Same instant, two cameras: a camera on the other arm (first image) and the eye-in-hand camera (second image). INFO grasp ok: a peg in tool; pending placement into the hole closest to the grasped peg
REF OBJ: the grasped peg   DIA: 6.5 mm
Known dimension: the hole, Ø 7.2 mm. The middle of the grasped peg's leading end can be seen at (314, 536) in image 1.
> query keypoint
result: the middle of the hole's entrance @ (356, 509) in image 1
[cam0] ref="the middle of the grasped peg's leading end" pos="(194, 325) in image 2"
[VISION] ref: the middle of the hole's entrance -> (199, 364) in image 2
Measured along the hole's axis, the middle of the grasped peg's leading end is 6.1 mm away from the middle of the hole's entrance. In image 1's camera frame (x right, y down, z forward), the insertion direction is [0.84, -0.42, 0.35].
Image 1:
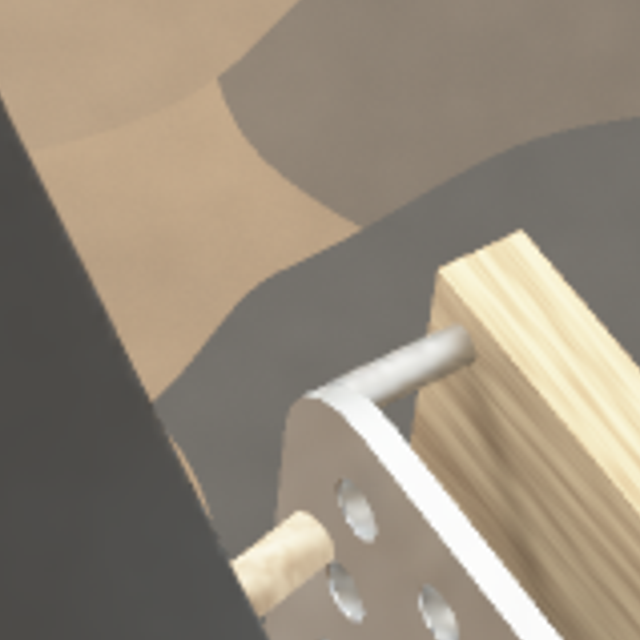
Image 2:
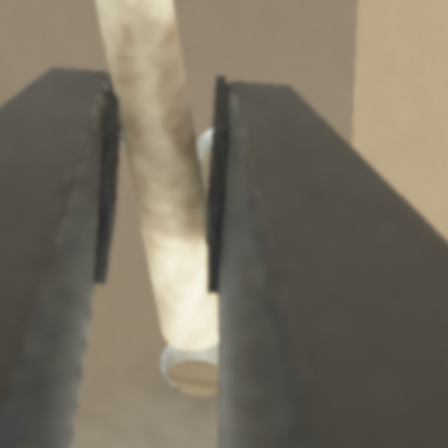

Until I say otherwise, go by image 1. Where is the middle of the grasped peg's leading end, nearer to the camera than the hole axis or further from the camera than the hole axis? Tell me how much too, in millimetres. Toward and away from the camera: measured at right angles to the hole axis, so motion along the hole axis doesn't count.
Nearer, 1 mm
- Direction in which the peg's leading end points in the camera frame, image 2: [0.19, 0.85, 0.50]
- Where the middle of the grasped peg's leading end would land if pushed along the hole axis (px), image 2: (190, 365)
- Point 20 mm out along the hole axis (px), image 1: (202, 585)
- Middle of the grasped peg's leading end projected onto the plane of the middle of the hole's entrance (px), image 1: (360, 513)
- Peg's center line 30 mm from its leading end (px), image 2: (150, 87)
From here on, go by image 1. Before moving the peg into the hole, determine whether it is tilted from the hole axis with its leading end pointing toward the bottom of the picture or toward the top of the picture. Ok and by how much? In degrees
Up, 11 degrees
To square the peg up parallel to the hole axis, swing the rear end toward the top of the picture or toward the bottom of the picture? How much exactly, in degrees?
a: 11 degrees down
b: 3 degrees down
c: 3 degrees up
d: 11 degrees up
d
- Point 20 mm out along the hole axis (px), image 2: (213, 226)
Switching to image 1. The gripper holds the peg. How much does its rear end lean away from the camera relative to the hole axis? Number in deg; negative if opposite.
-4
